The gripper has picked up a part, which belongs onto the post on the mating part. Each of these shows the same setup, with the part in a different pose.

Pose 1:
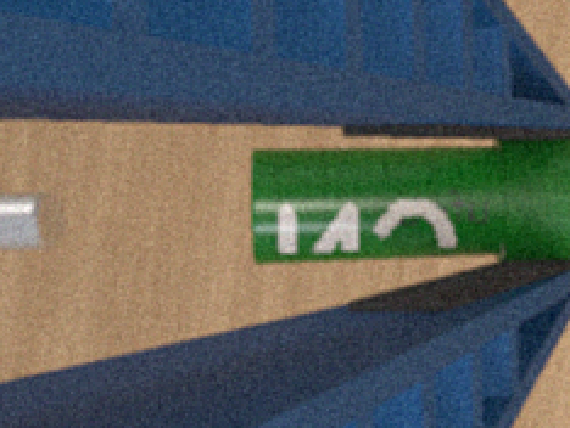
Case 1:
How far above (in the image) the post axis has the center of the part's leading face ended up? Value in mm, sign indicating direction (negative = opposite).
0.9

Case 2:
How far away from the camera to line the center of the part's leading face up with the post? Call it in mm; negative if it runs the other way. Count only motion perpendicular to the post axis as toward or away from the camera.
-1.3

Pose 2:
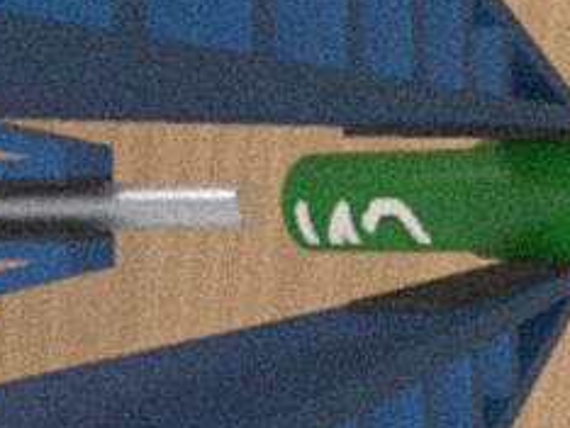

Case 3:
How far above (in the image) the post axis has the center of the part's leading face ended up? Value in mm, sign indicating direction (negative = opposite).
0.2

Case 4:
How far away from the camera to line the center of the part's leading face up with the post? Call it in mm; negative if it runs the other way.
1.4

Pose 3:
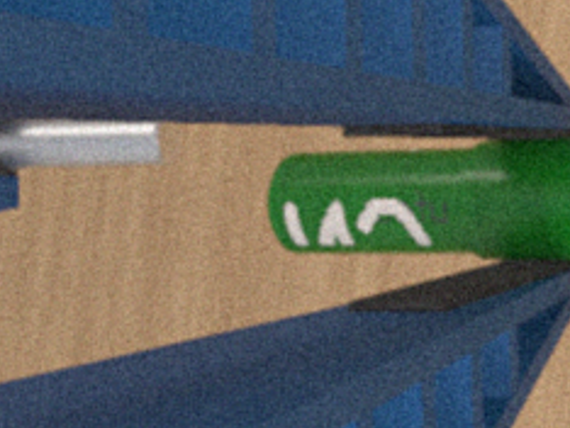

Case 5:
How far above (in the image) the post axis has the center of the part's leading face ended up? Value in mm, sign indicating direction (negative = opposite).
-6.8

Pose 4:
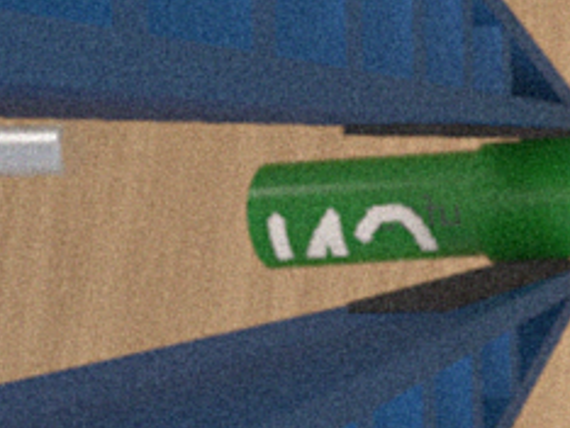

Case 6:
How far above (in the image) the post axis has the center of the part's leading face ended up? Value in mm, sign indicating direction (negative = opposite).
-6.8

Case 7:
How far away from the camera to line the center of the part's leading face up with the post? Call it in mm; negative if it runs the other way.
0.1

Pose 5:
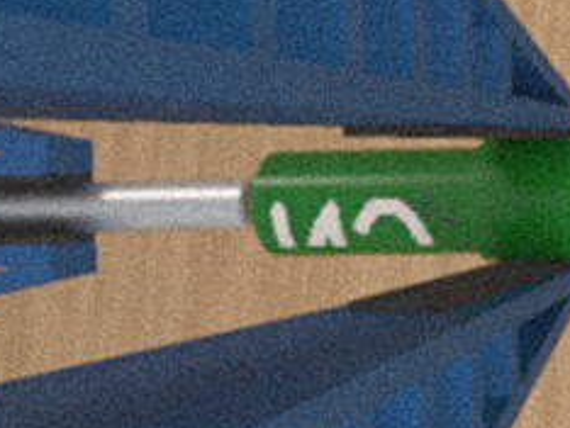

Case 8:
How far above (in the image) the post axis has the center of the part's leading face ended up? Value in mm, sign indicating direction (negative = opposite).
0.0

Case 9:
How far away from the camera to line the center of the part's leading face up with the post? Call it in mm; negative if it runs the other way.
0.0

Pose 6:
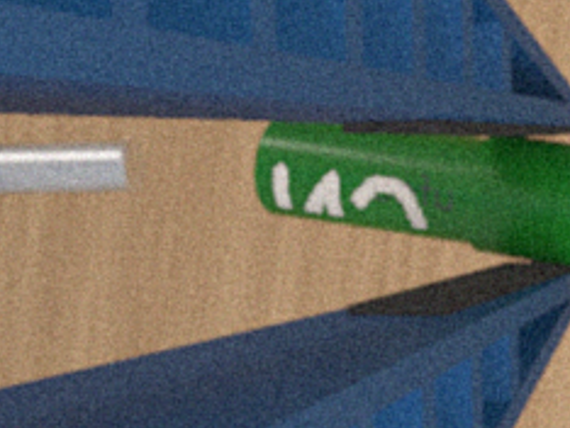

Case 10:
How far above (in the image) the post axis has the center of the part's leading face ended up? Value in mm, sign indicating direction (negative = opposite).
0.1

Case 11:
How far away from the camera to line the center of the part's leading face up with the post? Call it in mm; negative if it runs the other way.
2.1

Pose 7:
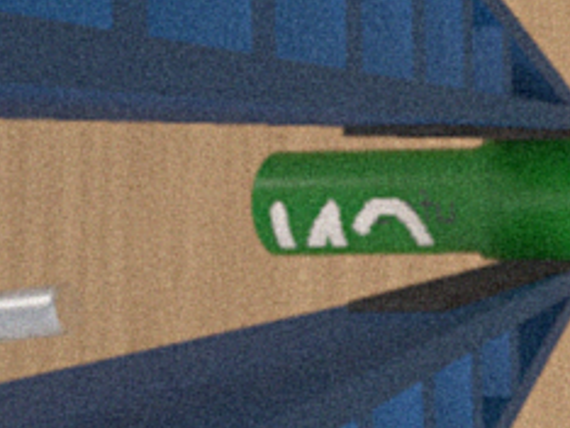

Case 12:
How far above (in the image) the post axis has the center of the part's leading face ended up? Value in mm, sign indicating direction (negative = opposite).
7.7

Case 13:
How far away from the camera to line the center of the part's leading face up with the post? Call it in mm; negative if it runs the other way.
-2.8

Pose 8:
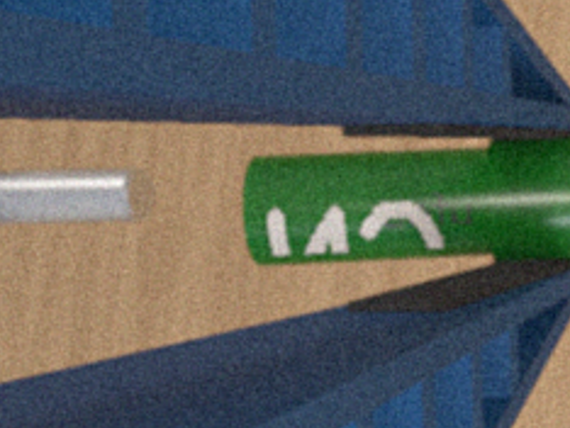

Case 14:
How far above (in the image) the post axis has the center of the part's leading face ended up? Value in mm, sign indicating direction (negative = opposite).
-1.7

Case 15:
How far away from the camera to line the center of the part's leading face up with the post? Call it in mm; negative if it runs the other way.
-0.4
